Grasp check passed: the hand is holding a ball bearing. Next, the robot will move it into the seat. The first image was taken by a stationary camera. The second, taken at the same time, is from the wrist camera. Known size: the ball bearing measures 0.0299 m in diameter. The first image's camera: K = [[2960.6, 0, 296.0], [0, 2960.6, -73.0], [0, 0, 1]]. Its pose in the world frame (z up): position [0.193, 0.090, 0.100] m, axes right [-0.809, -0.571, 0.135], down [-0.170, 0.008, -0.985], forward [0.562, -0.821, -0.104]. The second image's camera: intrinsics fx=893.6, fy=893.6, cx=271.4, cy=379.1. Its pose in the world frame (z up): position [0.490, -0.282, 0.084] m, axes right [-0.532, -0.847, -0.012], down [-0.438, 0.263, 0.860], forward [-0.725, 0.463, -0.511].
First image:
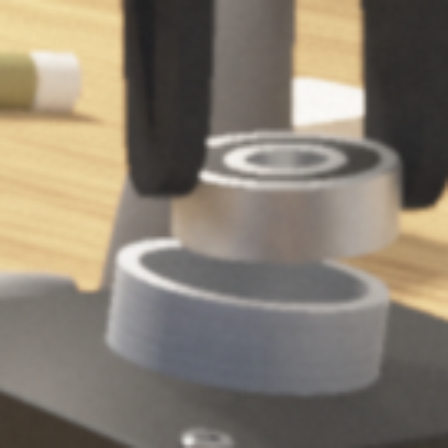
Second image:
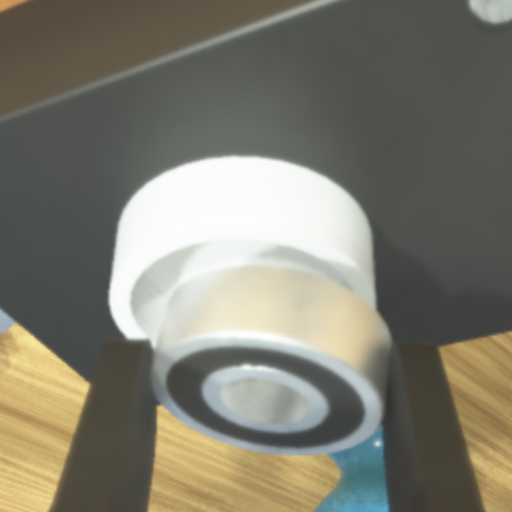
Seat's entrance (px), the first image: [253, 273]
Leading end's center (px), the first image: [286, 231]
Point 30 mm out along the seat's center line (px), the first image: [284, 49]
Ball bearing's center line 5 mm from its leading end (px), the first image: [286, 194]
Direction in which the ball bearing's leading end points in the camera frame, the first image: [0.01, 0.99, 0.17]
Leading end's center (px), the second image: [277, 337]
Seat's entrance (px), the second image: [243, 311]
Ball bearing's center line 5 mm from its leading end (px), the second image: [271, 369]
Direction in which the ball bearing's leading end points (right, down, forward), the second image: [0.17, -0.85, 0.50]
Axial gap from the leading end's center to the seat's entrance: 5 mm
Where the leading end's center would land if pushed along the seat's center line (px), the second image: [277, 303]
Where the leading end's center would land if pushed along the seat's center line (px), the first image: [280, 271]

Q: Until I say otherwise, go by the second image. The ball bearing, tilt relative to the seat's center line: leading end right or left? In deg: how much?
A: 9 degrees right

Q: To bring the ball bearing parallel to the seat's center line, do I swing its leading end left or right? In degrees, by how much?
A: 9 degrees left

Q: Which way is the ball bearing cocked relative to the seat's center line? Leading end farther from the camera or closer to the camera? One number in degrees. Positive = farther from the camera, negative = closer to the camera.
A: 0

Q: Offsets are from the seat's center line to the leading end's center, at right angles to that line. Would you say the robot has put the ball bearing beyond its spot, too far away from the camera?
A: No

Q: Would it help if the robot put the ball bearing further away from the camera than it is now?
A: Yes
